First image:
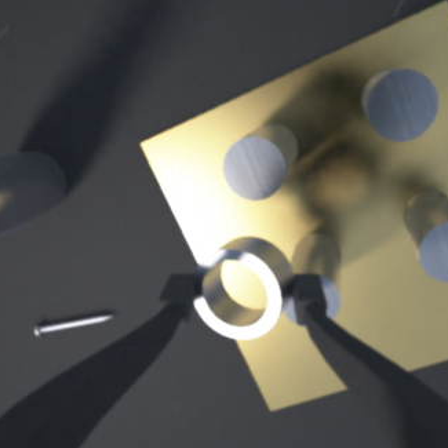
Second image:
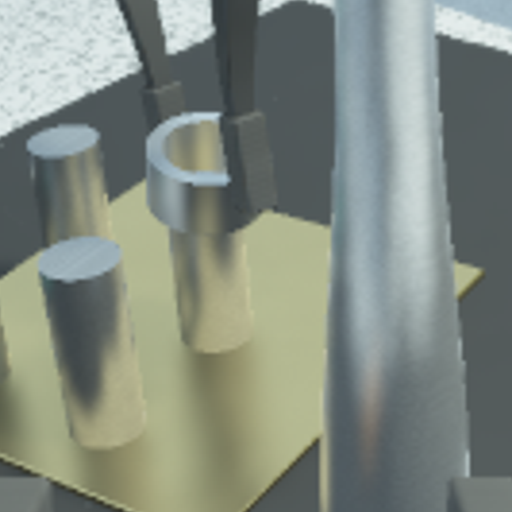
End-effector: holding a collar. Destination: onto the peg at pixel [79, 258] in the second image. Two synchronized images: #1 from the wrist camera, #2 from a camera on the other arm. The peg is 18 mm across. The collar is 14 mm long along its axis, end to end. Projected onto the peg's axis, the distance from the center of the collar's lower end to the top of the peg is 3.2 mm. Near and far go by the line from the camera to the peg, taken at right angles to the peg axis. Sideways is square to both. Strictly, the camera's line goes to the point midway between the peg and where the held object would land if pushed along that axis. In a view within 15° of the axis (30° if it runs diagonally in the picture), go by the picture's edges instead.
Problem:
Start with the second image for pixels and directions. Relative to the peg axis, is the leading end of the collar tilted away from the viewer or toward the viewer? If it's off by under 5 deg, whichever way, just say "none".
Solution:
Away
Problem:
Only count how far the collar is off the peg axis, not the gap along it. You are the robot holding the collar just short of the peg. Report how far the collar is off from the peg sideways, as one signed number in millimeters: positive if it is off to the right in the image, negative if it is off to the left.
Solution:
+28.5 mm
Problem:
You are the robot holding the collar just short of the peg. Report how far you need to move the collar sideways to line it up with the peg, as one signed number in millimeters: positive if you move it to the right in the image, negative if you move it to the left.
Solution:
-28.5 mm
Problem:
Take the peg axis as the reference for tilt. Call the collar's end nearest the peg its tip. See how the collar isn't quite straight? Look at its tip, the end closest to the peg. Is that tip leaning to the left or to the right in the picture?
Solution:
Left
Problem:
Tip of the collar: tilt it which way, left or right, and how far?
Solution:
6° to the right
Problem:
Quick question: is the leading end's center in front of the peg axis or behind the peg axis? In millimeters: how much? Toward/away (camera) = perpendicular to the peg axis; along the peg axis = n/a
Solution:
Behind, 12.8 mm
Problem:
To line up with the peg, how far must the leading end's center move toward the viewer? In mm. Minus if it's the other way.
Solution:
12.8
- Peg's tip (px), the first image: (253, 169)
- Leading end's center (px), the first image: (252, 278)
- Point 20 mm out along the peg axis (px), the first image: (241, 182)
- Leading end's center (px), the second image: (206, 198)
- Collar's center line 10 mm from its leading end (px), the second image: (207, 161)
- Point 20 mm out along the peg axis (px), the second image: (65, 173)
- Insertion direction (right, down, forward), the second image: [0.06, 0.77, 0.64]
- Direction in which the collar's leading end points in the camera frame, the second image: [-0.07, 0.65, 0.76]
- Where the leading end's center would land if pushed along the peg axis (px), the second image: (207, 211)
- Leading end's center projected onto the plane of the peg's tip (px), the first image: (254, 274)
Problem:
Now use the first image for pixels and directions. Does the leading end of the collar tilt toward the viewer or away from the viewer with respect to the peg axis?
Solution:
Toward
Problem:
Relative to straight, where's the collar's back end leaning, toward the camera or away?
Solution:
It's leaning away from the camera.
